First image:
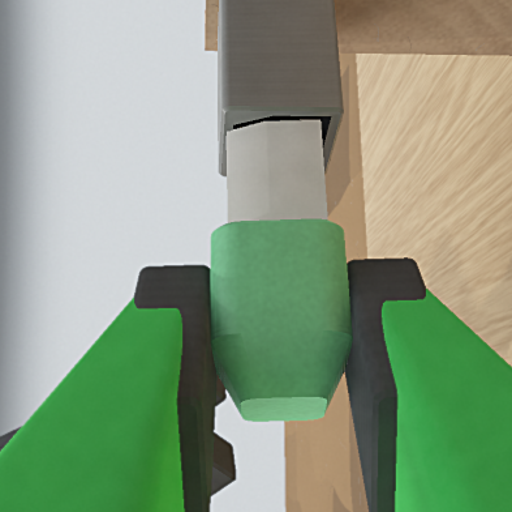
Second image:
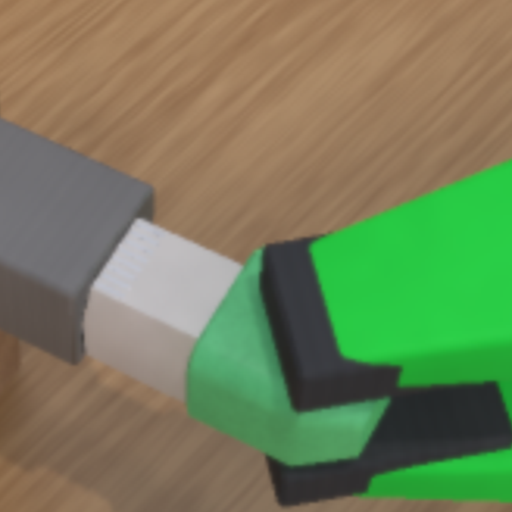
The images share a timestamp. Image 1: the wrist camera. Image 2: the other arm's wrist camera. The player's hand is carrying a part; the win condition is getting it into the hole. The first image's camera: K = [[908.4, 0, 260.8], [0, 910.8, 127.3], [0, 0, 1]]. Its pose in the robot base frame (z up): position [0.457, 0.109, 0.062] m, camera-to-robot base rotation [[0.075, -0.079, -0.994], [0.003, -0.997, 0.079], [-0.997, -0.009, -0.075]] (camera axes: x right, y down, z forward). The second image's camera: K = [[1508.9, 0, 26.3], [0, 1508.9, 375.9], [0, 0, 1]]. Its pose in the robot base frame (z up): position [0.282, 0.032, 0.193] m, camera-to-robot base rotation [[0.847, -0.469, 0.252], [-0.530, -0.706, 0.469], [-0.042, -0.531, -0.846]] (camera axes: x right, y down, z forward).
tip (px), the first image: (273, 149)
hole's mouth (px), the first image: (277, 146)
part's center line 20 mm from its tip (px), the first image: (279, 296)
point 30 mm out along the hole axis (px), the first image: (288, 378)
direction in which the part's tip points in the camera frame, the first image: [-0.03, -0.86, 0.51]
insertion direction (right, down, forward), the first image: [-0.03, -0.86, 0.50]
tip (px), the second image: (114, 279)
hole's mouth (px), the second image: (115, 278)
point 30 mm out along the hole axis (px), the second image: (353, 391)
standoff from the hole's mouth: 0.2 mm
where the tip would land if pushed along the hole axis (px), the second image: (113, 278)
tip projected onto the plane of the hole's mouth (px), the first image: (273, 148)

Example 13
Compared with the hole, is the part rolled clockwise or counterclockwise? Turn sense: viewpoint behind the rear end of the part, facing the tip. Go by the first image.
counterclockwise

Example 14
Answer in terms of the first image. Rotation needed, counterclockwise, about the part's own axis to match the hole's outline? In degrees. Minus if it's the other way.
-4.7

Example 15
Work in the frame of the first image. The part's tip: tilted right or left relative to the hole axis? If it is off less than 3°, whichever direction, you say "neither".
neither

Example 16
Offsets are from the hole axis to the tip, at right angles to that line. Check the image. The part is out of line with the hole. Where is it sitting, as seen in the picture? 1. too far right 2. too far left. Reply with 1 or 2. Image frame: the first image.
2

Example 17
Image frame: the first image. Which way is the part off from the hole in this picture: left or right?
left

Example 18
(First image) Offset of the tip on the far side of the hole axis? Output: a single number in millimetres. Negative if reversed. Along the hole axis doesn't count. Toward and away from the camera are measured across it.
+0.4
